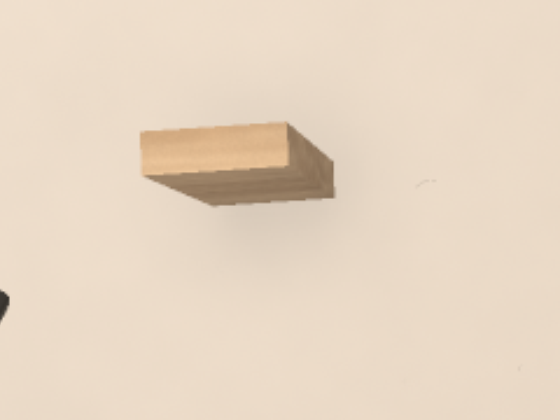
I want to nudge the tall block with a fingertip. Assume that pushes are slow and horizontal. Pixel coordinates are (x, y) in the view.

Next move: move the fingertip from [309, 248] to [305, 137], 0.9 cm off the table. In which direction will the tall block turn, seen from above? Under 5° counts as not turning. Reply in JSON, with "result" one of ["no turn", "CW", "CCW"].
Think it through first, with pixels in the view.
In the view, it goes mostly up.
The center of mass is at [246, 167]. Projected to the push's height, it's at [268, 181].
The push's line passes right of the center of mass.
Pushing up, right of the center of mass, turns it counterclockwise.
Answer: {"result": "CCW"}
